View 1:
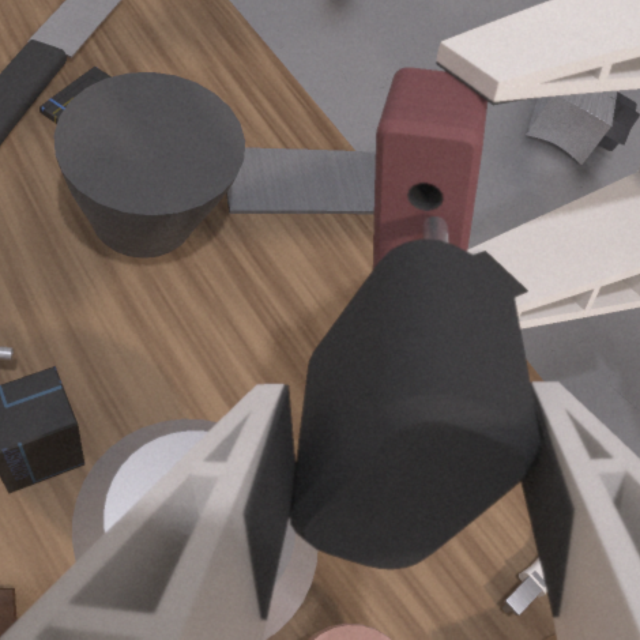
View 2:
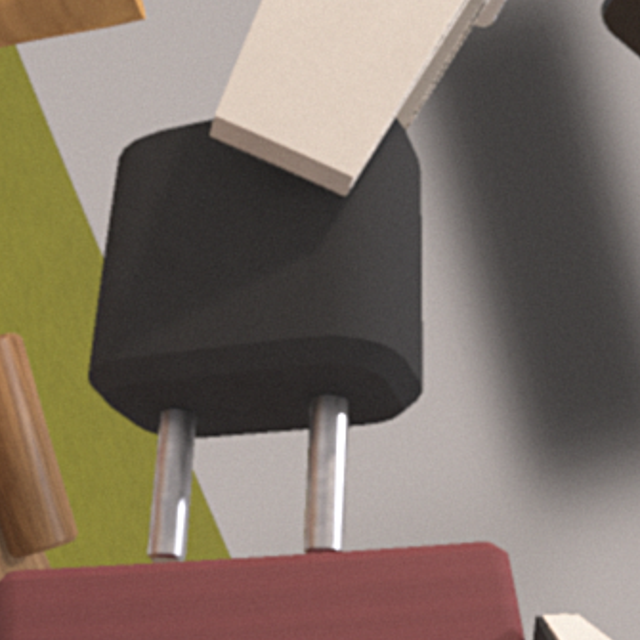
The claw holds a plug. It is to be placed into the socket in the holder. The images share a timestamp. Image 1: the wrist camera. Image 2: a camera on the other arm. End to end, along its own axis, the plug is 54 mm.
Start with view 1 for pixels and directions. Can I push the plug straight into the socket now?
Not yet. Tilt the plug's rear end 7° to the left and 9° further from the camera, pivoting on its tip. Twist it 28° anticlockwise, as seen from its rear end. Move the plug 1.9 mm to the right and 3.9 mm nearer to the camera. Then slide it straight in.
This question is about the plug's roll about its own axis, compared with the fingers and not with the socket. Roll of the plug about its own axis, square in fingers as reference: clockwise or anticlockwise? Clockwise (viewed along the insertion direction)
clockwise
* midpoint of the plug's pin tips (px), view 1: (406,261)
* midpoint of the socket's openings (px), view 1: (422,236)
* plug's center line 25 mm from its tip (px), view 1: (407,355)
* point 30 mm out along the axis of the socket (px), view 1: (397,365)
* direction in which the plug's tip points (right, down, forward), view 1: [-0.01, -0.62, 0.78]
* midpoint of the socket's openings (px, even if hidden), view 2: (281,578)
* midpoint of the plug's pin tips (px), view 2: (242,559)
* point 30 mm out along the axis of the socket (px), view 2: (253,342)
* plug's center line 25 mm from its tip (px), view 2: (255,353)
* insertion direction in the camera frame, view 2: [0.11, 0.90, -0.41]
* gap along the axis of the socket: 3.3 mm
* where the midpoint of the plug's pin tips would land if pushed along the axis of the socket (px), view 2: (245,586)
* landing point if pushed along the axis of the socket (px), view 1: (409,249)
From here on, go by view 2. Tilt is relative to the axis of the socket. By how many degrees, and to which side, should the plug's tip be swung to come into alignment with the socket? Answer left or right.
10 degrees, right
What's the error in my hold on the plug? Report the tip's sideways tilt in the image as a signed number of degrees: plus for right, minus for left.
-10°
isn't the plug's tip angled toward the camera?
no
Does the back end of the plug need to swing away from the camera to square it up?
Yes
